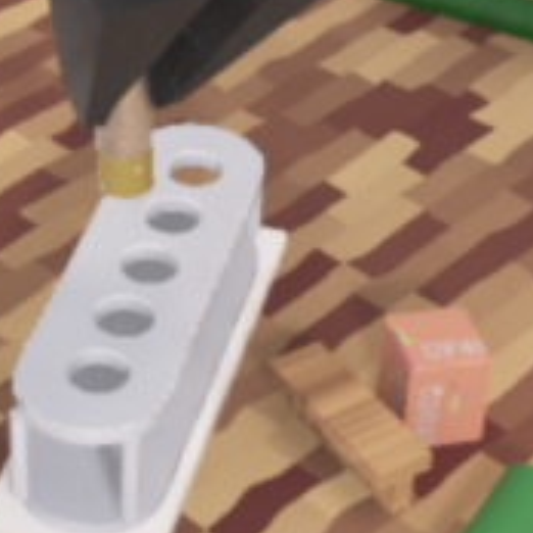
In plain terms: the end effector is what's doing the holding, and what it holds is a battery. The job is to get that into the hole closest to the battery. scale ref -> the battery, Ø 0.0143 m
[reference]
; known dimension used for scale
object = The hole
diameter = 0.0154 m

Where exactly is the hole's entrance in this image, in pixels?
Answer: (124, 315)
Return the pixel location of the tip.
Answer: (126, 185)
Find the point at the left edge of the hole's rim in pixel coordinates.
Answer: (95, 314)
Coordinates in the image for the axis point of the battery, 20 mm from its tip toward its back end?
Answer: (122, 117)
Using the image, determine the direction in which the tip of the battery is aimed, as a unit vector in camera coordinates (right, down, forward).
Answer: [0.07, 0.88, 0.48]
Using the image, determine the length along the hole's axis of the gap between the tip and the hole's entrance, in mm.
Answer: 40.6 mm
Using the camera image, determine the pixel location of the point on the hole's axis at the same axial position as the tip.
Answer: (126, 193)
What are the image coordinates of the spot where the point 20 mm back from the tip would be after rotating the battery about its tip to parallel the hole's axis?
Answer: (127, 121)
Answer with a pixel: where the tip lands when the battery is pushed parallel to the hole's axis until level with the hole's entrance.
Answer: (124, 306)
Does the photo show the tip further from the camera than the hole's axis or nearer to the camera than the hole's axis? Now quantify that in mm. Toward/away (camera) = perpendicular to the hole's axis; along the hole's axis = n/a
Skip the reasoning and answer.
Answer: further, 3.4 mm
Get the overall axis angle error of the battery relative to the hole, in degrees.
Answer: 7°
